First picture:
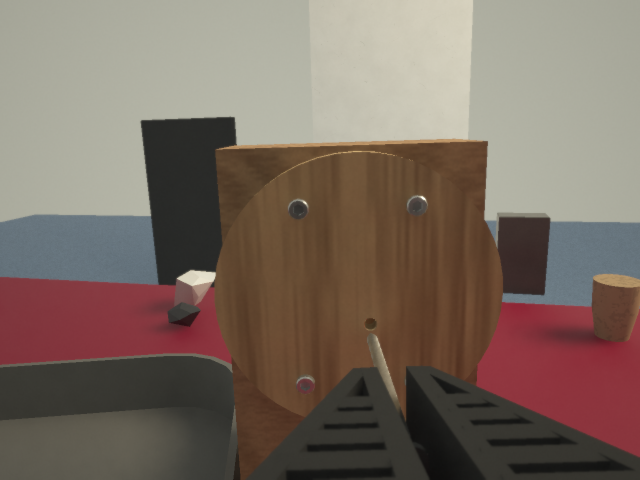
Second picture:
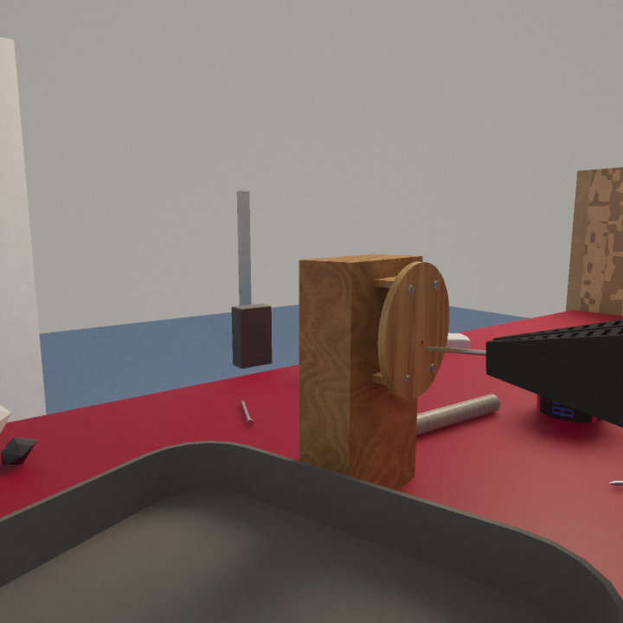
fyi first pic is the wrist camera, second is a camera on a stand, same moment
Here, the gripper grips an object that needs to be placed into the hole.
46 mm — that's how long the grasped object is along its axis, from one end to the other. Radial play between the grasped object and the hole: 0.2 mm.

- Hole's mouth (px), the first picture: (370, 324)
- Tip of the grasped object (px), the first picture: (370, 333)
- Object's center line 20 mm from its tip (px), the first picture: (382, 373)
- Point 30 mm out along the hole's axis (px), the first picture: (391, 402)
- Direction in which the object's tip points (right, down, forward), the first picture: [0.00, -0.15, 0.99]
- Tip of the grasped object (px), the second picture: (422, 348)
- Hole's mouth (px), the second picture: (422, 343)
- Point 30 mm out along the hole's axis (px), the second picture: (489, 353)
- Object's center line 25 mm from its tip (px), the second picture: (477, 352)
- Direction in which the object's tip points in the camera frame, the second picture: [-0.78, -0.03, 0.63]
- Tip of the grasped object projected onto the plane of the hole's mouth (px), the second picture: (422, 348)
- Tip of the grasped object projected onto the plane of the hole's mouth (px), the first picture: (370, 333)
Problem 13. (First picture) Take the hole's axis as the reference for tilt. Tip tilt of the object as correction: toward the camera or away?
As correction, the tip should be tilted 4° toward the camera.
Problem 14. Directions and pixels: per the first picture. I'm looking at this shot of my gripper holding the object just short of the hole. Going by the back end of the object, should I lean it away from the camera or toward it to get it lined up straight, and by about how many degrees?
Away from the camera, 4°
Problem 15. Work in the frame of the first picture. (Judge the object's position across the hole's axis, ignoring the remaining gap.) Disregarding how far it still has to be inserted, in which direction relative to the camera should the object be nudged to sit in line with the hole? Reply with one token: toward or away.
toward
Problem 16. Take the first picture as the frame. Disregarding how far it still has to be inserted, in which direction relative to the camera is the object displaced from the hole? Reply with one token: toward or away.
away
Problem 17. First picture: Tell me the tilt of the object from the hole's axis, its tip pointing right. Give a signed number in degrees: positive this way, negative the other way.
-1
